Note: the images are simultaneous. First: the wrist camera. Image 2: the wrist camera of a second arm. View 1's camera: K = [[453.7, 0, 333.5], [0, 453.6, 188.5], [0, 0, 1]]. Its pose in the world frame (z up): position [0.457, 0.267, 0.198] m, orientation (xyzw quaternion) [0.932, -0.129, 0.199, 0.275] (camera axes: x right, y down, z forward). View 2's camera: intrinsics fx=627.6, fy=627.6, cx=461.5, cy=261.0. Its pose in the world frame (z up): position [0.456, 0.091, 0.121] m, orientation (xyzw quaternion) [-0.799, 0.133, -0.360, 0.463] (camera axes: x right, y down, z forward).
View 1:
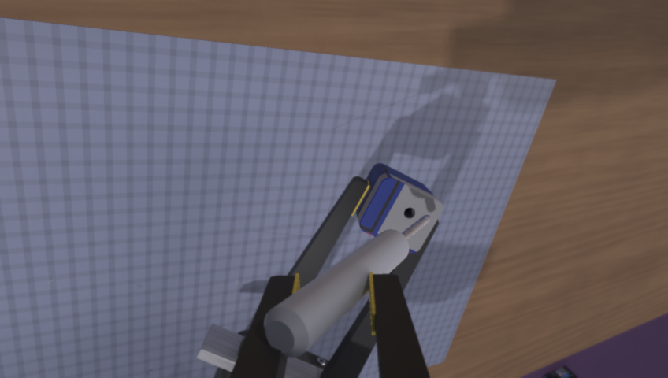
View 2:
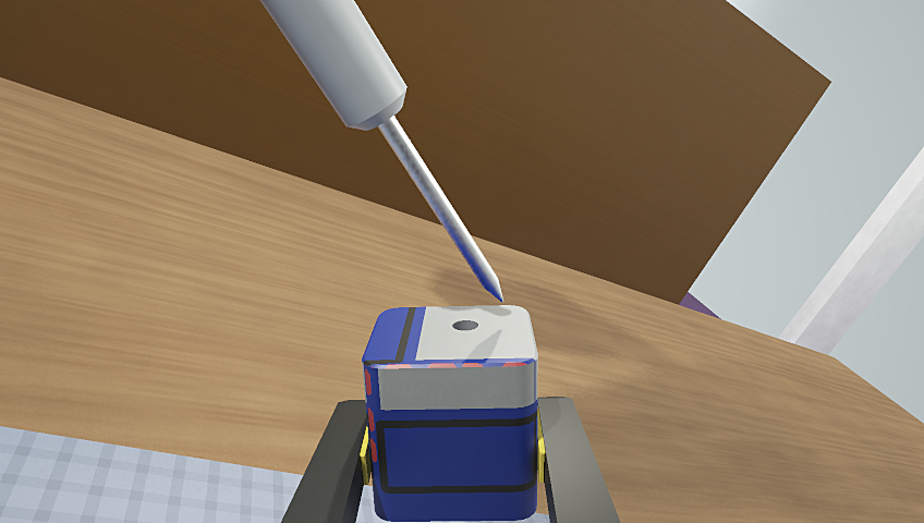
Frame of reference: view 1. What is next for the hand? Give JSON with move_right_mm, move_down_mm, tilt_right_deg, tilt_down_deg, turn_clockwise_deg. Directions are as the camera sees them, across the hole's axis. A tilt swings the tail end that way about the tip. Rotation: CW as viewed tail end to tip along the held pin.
{"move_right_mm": -7.2, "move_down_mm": -0.2, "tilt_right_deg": 30, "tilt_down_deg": 2, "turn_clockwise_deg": 0}
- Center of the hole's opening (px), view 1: (409, 213)
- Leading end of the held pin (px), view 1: (429, 215)
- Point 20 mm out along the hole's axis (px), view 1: (421, 230)
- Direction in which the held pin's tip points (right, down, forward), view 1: [0.47, -0.18, 0.86]
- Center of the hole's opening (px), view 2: (465, 325)
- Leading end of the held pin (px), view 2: (502, 301)
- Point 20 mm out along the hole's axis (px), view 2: (461, 211)
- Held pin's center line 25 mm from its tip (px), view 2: (428, 186)
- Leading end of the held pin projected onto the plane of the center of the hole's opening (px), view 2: (502, 317)
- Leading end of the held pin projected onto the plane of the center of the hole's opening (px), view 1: (427, 213)
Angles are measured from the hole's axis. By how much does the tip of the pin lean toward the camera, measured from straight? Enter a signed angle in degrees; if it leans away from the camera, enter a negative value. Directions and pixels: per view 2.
-13°
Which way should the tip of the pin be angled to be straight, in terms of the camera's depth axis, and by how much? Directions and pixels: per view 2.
Toward the camera, 13°
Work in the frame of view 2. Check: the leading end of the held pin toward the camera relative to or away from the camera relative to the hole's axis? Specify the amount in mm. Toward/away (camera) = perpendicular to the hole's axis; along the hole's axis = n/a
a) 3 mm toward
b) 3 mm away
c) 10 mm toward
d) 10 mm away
b
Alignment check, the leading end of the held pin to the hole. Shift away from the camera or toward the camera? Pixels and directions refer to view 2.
Toward
